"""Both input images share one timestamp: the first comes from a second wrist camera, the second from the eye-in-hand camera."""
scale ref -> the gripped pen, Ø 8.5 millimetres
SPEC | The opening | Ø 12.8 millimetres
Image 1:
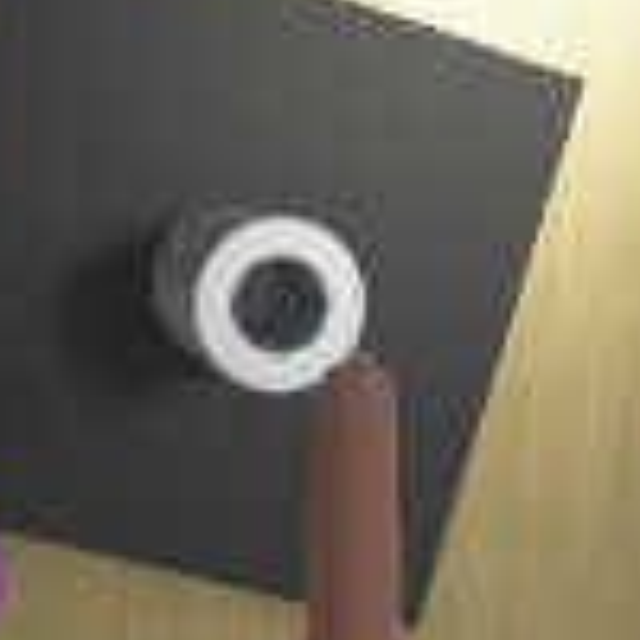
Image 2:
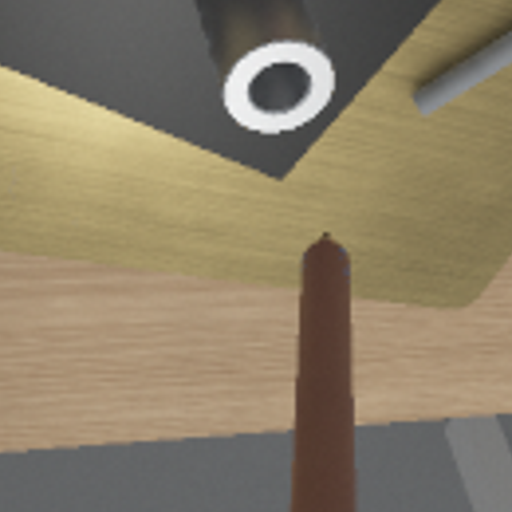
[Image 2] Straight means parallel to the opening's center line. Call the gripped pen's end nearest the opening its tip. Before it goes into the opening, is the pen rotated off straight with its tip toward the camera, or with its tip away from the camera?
It's rotated with its tip away from the camera.

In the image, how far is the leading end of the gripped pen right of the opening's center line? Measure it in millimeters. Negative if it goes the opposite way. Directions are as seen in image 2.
-0.5

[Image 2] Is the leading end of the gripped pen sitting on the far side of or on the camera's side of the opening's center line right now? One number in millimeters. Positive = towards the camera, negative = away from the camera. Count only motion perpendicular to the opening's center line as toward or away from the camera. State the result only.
1.1

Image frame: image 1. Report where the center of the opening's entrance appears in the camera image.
(281, 305)

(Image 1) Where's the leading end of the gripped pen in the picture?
(355, 349)

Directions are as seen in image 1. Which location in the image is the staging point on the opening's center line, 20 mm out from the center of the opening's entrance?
(314, 320)

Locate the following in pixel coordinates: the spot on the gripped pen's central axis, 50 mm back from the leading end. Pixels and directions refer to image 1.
(354, 597)

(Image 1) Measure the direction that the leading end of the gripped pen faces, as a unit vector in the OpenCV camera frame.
[0.01, -0.54, 0.84]

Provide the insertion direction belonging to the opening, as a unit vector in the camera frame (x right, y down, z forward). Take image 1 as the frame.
[-0.24, -0.22, 0.95]

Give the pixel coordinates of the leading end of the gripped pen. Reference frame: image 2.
(326, 234)

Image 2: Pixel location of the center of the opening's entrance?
(279, 88)

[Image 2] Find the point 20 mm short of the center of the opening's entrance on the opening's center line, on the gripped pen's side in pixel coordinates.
(301, 153)

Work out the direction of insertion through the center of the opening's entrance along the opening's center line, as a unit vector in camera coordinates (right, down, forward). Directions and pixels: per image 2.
[-0.23, -0.78, 0.59]

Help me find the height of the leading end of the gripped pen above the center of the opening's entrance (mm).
42.9 mm

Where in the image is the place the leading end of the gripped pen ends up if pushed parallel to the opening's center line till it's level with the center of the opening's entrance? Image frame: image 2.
(276, 85)

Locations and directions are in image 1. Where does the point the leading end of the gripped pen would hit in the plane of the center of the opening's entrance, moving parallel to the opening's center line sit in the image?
(276, 313)
